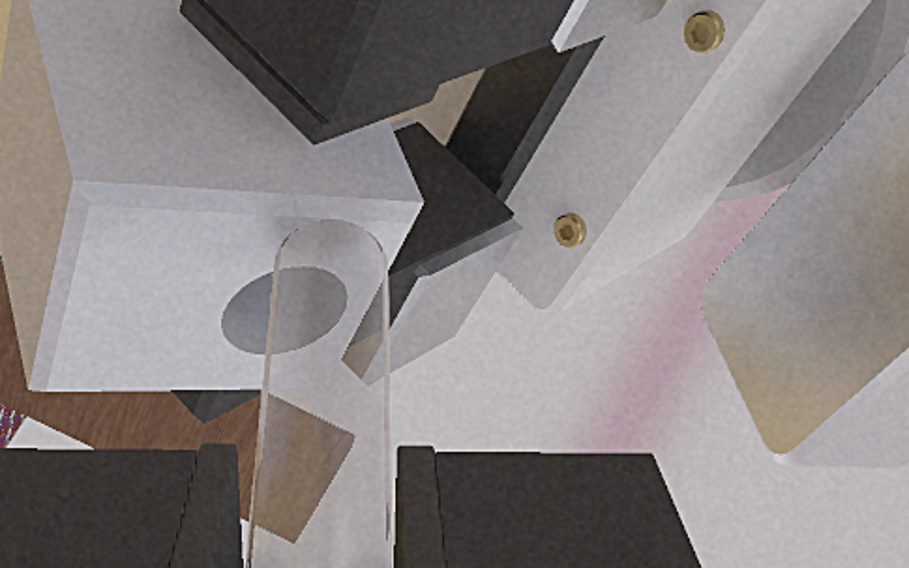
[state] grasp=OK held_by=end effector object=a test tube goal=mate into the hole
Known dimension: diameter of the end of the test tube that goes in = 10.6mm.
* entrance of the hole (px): [284, 312]
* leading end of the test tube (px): [331, 263]
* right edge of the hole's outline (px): [346, 290]
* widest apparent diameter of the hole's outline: 130 px
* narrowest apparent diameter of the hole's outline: 81 px
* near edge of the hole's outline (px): [269, 272]
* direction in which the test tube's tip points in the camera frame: [0.03, -0.73, 0.68]
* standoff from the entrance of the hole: 0.0042 m
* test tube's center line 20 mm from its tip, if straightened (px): [396, 438]
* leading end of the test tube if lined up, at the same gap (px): [295, 344]
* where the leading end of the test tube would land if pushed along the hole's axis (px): [318, 230]
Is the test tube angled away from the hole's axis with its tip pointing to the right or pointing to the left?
right
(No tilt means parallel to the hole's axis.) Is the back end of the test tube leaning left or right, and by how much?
Left, 14°
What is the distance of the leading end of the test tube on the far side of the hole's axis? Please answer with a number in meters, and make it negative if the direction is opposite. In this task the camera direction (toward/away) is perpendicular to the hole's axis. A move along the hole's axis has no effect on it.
-0.0099
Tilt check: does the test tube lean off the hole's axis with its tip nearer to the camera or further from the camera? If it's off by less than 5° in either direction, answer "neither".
further
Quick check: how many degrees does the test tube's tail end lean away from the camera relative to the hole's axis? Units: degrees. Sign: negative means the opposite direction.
-18
